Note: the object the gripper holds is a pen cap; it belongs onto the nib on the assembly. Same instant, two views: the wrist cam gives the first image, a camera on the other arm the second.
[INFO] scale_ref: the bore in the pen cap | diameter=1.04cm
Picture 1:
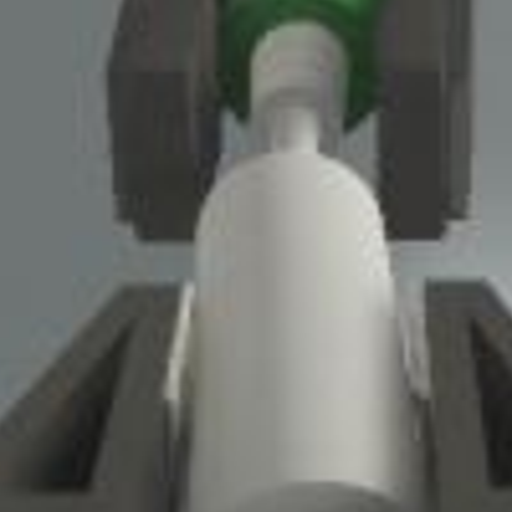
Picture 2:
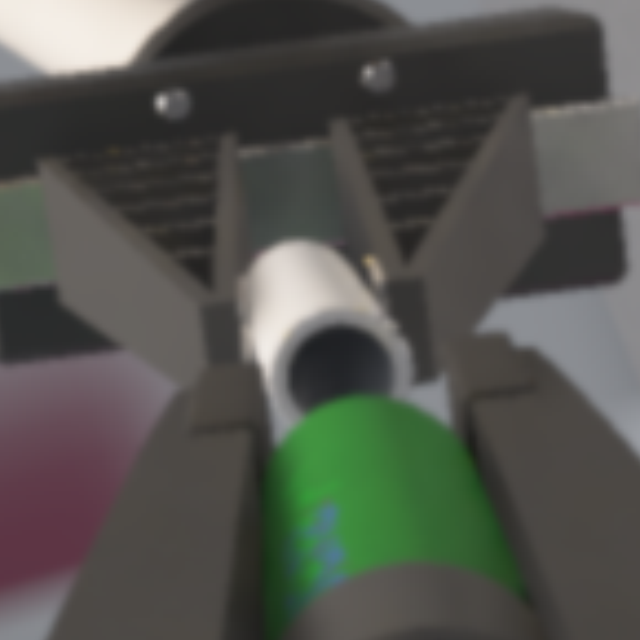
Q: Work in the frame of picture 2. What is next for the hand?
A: Tilt the pen cap's tail end 3 degrees right, pivoting on its leading end. Shift the pen cap 0.9 mm toward the bottom of the picture. Then push it straight on.
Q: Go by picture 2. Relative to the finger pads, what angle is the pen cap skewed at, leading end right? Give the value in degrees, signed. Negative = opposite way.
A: +4
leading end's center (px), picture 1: (289,234)
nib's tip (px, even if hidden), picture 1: (292,175)
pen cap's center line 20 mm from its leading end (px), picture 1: (299,367)
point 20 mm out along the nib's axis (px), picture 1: (284,288)
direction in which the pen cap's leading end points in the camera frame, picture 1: [-0.01, -0.37, 0.93]
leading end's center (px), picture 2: (340,376)
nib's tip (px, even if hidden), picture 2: (351,419)
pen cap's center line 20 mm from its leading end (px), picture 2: (320,337)
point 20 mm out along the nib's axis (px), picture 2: (341,370)
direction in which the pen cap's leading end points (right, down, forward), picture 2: [0.06, 0.16, -0.99]
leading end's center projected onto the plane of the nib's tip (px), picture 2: (347,409)
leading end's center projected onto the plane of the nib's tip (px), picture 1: (294,164)
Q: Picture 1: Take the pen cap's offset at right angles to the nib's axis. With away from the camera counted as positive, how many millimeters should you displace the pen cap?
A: 1.0 mm
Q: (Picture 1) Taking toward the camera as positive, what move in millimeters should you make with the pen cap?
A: -1.0 mm
